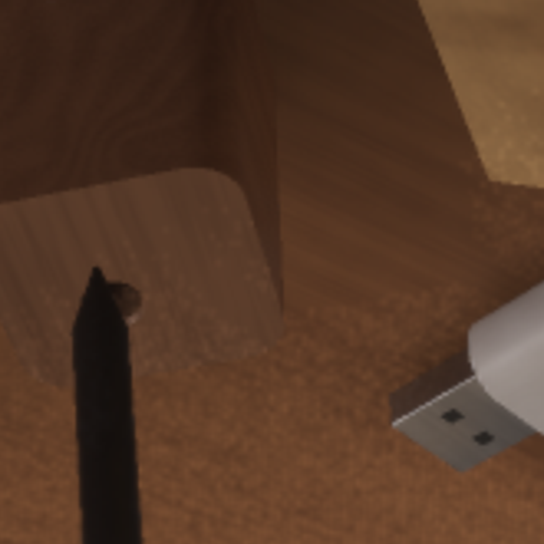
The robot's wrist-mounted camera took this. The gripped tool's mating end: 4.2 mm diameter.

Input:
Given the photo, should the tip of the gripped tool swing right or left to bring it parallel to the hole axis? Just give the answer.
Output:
Right
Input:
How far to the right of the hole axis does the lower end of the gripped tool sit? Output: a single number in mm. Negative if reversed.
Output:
-1.4
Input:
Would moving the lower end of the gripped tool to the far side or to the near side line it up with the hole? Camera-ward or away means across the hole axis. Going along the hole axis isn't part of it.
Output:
Far side
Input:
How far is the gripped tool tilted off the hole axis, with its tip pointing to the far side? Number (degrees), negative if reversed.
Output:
+1
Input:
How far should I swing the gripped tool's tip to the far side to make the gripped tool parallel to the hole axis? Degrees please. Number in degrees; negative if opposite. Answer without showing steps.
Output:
-1
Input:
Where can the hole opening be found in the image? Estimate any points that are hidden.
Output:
[113, 304]
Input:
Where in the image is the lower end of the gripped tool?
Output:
[96, 269]
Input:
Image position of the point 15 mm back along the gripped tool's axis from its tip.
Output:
[105, 423]
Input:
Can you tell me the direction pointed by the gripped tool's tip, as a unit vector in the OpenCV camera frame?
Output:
[-0.06, -0.84, 0.53]
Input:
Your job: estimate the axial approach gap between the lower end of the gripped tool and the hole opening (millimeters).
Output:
7.6
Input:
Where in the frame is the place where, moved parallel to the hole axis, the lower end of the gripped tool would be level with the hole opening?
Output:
[97, 195]
